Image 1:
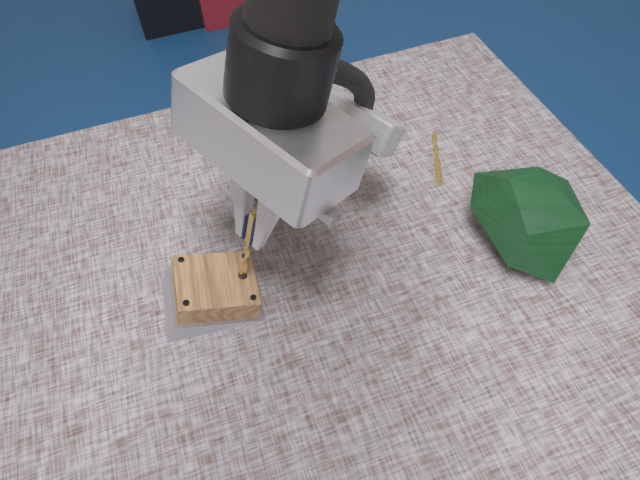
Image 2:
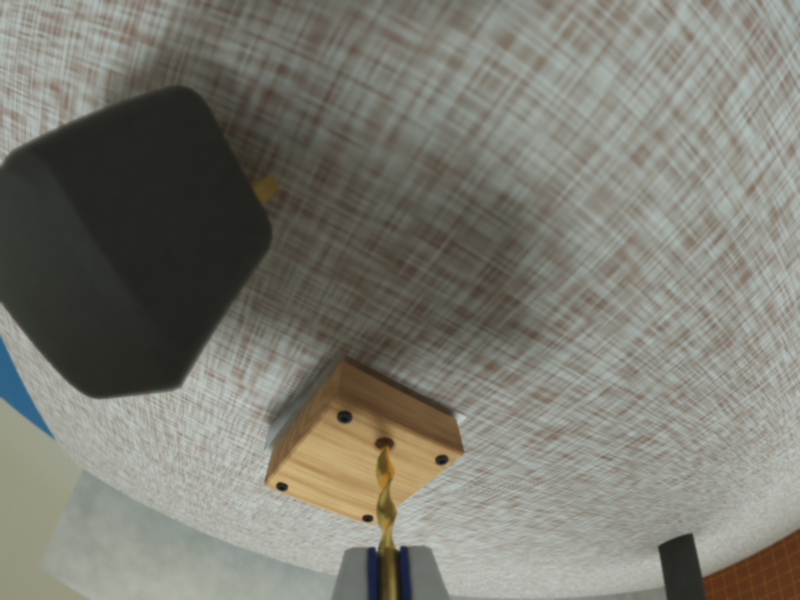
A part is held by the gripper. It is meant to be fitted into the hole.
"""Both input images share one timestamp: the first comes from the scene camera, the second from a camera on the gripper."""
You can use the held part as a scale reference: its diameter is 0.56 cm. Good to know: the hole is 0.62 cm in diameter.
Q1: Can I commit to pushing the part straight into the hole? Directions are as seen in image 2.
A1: Yes. It's lined up and straight, so guide it straight in.
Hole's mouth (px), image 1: (242, 275)
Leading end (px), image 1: (243, 272)
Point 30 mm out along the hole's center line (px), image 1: (247, 247)
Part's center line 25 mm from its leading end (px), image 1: (247, 249)
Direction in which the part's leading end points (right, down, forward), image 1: [-0.20, 0.65, 0.73]
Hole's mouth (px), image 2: (384, 445)
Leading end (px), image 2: (384, 451)
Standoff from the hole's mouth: 2.7 mm
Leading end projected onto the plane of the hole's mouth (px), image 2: (384, 444)
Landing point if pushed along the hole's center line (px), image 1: (242, 275)
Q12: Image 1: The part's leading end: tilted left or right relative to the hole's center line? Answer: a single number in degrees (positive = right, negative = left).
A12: 0
